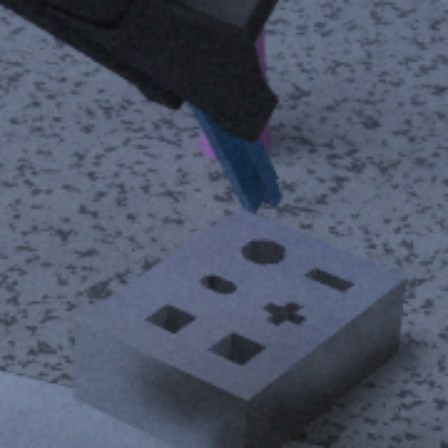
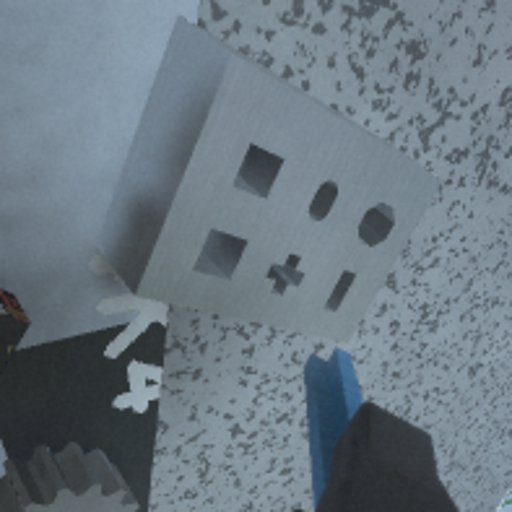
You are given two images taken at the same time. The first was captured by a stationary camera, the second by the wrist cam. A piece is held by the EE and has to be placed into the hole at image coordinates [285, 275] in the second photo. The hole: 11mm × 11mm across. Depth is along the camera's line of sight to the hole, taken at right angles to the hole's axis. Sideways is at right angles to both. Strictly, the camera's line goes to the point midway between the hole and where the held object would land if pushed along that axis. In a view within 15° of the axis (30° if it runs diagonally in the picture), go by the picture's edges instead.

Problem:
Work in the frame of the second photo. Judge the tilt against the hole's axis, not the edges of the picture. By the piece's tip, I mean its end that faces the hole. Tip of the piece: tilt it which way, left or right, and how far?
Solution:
14° to the left
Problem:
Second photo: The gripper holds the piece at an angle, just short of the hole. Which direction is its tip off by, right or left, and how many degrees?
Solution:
Right, 14 degrees
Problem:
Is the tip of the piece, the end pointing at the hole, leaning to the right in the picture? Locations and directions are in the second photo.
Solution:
Yes
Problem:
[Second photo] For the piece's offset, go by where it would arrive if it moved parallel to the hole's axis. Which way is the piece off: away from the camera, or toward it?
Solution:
toward
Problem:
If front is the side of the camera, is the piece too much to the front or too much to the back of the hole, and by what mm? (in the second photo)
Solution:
Too much to the front, 14.4 mm.
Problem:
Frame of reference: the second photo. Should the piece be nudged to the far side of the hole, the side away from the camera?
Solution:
Yes
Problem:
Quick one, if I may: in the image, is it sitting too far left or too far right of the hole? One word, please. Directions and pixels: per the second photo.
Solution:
left
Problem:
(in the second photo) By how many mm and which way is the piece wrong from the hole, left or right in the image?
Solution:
7.7 mm left
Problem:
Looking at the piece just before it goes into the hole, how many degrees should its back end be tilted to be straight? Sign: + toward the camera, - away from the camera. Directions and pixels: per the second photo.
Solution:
-31°
